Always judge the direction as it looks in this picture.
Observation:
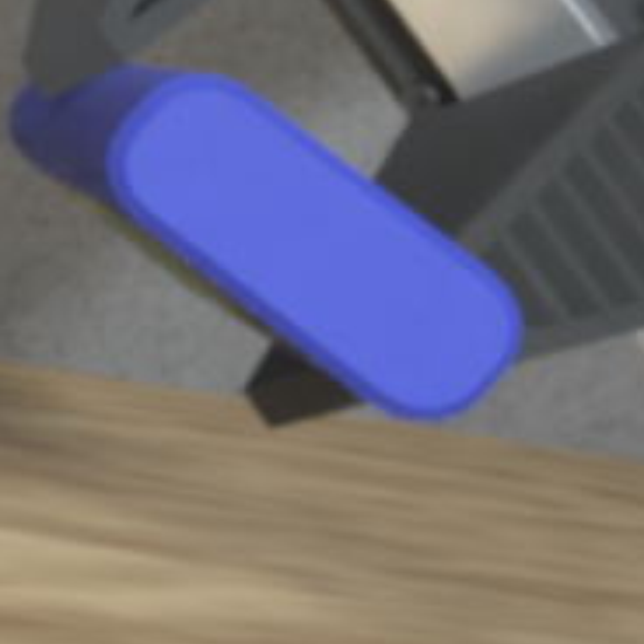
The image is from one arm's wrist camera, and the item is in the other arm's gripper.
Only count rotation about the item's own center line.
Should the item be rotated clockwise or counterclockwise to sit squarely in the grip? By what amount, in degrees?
18.6 degrees clockwise
